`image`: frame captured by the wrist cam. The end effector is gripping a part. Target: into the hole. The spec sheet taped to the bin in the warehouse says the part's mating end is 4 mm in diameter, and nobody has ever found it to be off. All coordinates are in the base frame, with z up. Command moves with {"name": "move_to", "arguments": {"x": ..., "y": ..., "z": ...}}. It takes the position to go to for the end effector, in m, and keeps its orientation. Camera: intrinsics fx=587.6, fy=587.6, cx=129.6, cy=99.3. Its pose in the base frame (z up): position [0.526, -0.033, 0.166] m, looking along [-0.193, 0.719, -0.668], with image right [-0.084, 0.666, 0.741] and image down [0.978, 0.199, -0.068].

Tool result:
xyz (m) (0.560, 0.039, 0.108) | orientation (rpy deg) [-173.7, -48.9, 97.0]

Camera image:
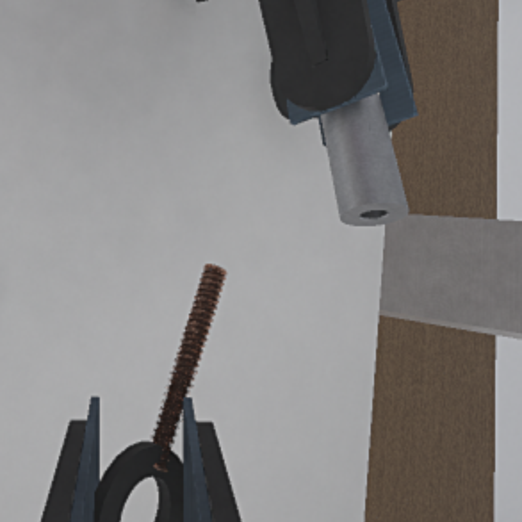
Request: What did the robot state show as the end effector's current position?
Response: (0.560, 0.039, 0.108)
